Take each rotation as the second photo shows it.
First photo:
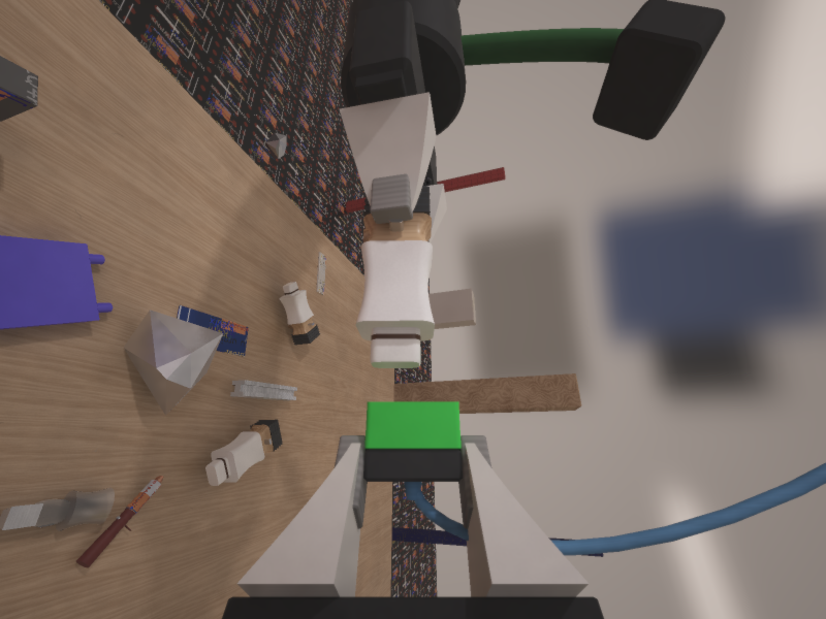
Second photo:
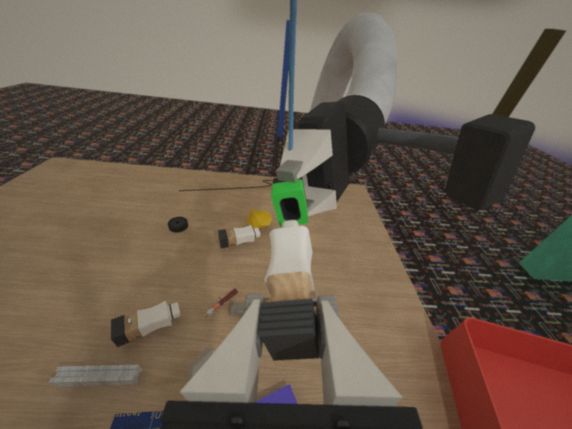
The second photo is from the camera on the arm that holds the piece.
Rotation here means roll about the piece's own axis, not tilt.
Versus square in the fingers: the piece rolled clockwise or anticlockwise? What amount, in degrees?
10° anticlockwise
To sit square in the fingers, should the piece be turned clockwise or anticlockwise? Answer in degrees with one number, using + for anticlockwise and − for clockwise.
-10
